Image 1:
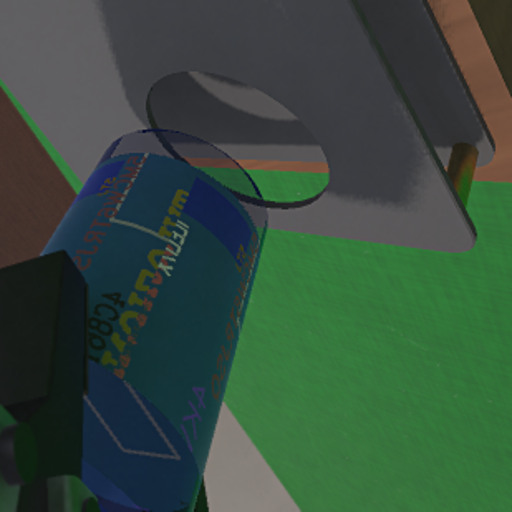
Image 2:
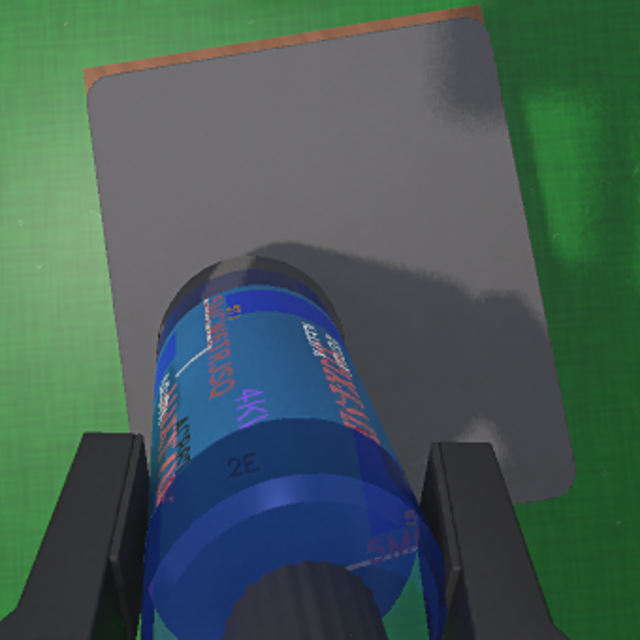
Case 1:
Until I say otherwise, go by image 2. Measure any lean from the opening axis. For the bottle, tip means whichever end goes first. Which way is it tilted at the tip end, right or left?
left

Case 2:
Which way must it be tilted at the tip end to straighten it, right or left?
right

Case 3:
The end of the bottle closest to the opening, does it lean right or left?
It leans left.

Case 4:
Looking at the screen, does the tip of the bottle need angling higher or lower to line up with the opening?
Lower

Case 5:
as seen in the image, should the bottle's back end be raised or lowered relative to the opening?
it should be raised.

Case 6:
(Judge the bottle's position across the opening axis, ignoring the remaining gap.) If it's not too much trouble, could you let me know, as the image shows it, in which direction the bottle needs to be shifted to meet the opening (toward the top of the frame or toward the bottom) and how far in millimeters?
Toward the bottom of the frame, 4.6 mm
